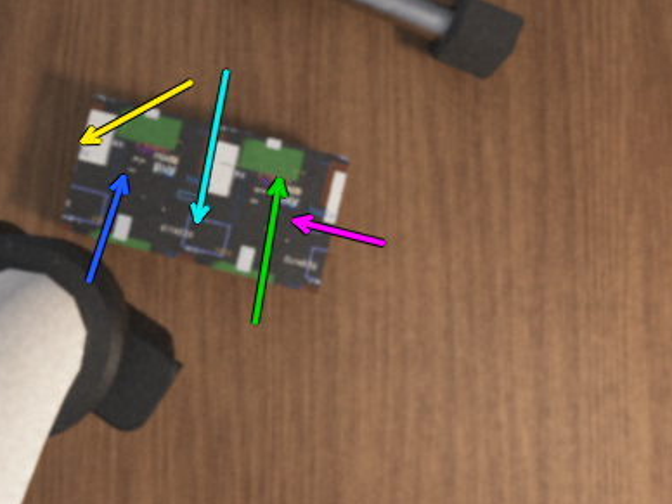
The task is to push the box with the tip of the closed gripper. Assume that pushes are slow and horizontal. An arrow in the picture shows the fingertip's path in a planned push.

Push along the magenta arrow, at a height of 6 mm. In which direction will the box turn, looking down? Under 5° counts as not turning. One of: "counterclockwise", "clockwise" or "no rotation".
no rotation
